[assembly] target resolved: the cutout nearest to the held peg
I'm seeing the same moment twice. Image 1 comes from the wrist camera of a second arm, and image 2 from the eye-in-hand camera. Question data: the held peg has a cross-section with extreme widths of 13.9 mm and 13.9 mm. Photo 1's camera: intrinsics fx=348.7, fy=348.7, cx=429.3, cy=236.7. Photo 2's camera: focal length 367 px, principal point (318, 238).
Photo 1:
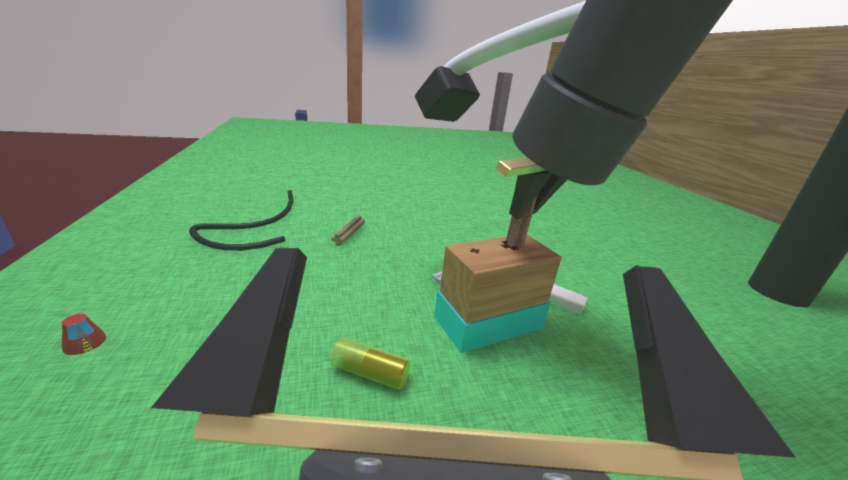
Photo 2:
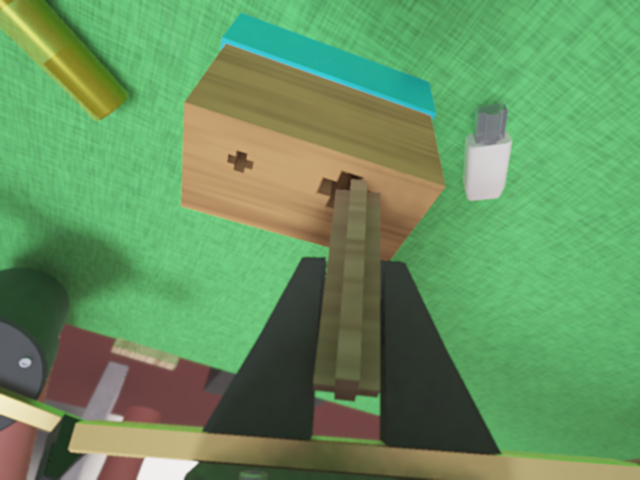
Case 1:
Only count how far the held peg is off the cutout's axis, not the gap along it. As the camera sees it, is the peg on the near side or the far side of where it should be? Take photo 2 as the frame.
the far side

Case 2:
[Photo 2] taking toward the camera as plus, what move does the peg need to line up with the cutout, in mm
+0.7 mm

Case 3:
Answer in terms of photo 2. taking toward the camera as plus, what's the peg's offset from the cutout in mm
-0.7 mm

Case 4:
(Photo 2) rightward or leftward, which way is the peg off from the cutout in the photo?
rightward

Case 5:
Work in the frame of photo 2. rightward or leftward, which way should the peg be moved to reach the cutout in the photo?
leftward

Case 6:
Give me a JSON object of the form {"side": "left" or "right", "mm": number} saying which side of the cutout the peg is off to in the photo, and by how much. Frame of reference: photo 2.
{"side": "right", "mm": 4.5}

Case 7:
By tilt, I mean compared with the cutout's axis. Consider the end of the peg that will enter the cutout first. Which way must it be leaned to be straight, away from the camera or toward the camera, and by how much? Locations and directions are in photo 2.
Away from the camera, 2.0°

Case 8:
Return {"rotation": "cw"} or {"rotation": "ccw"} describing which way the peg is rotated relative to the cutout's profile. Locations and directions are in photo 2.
{"rotation": "ccw"}
